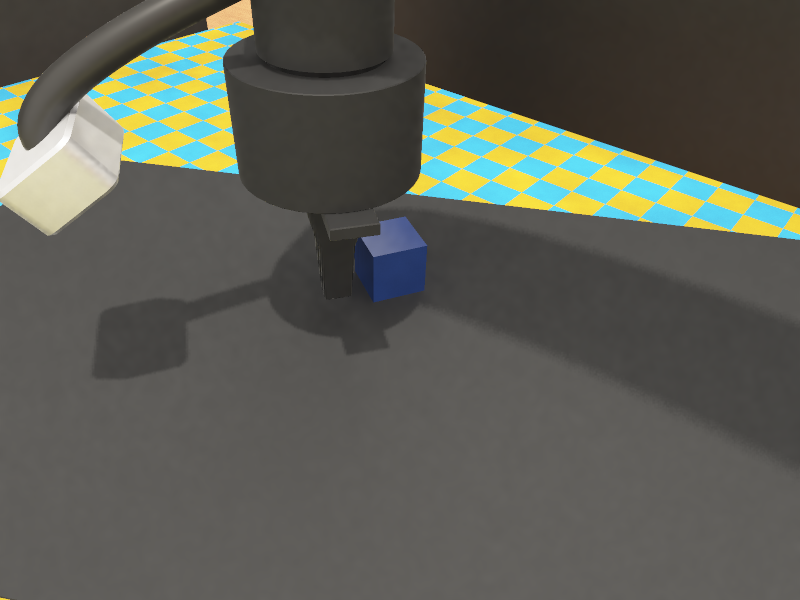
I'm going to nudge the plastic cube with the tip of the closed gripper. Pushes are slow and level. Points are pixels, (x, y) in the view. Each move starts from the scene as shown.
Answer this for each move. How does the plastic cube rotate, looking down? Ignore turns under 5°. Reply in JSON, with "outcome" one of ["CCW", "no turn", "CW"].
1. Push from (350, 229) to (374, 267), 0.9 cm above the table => {"outcome": "CCW"}
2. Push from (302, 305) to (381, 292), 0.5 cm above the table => {"outcome": "CCW"}
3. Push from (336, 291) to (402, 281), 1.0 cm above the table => {"outcome": "CCW"}
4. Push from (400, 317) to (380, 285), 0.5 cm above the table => {"outcome": "CW"}
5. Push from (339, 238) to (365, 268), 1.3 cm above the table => {"outcome": "CCW"}
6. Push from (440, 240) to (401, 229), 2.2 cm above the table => {"outcome": "CCW"}
